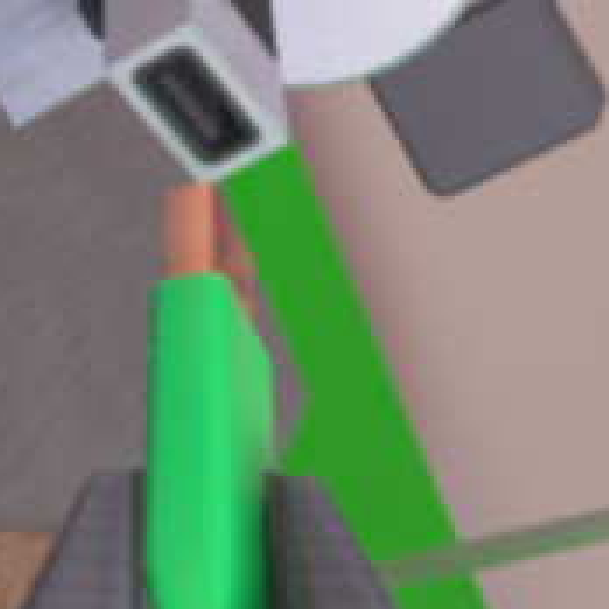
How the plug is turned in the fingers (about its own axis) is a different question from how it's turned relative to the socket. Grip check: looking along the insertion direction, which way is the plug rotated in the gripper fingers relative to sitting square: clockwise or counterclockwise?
Counterclockwise
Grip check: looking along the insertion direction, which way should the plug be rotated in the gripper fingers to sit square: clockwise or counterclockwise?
Clockwise
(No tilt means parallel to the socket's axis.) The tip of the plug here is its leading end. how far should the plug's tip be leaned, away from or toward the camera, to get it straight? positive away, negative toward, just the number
+5.8°
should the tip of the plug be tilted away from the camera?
yes
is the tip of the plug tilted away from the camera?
no
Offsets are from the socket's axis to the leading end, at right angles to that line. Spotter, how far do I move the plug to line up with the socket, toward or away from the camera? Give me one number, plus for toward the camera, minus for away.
+4.4 mm
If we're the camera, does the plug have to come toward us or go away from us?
toward us
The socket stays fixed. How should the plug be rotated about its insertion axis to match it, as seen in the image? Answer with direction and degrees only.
counterclockwise 13.3 degrees
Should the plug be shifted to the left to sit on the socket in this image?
Yes
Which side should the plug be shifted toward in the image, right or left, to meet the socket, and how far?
Left, 0.7 mm
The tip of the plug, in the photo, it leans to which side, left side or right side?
right
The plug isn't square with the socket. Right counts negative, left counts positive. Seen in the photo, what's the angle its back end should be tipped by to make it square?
-1.8°
